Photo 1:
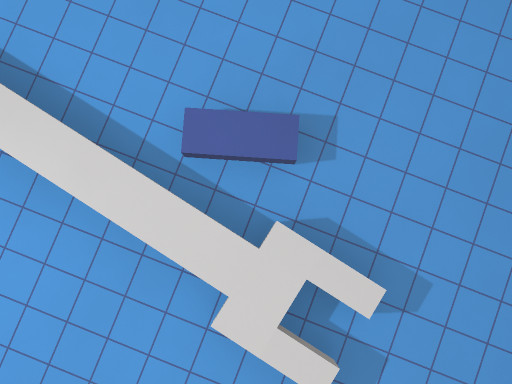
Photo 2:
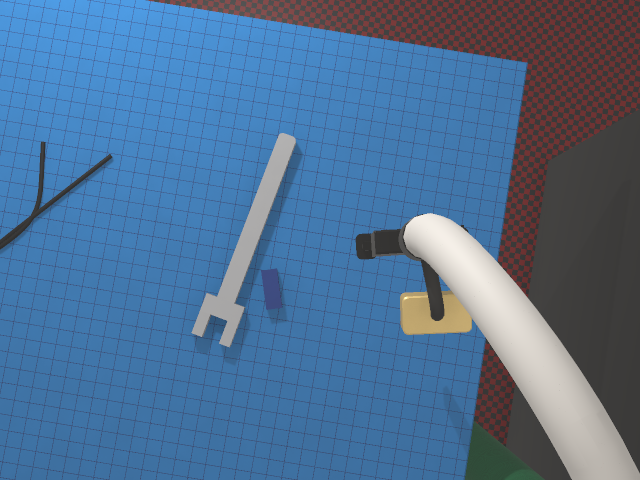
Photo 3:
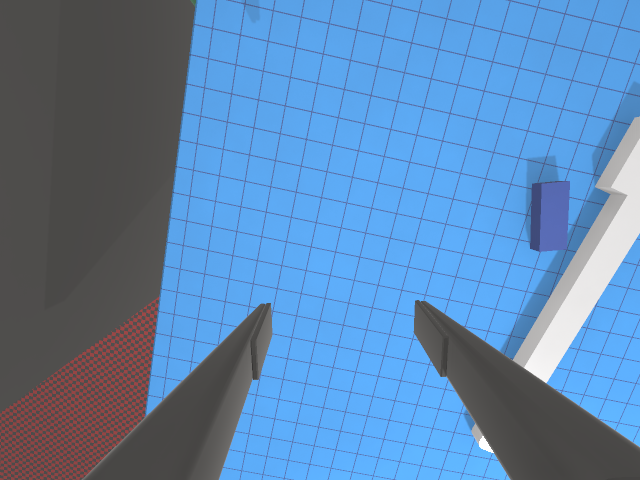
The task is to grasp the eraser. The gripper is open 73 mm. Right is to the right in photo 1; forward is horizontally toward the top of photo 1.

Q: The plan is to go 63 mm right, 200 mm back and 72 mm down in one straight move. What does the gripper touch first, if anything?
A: Nothing
